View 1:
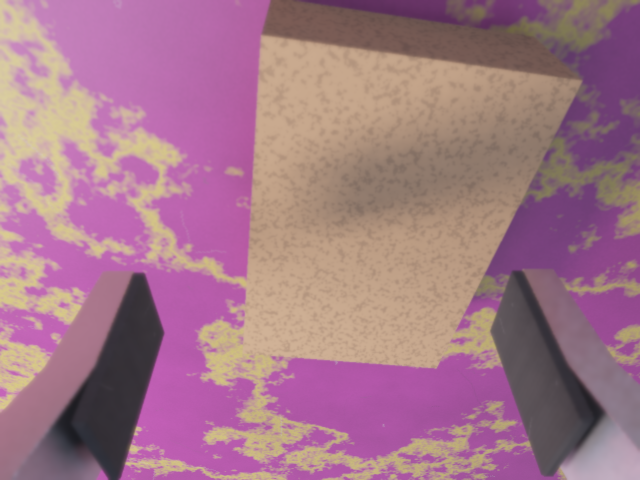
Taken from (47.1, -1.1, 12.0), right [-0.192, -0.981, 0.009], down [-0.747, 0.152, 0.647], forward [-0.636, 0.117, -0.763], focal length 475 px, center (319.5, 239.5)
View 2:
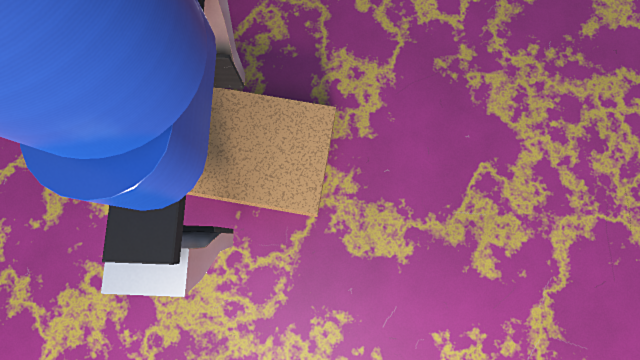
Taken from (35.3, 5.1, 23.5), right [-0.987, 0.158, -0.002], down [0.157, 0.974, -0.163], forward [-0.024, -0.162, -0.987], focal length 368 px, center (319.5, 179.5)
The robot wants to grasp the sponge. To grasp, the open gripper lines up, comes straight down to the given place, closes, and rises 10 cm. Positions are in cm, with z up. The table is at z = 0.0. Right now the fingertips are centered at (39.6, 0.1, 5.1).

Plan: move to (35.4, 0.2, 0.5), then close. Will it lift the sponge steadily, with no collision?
Yes
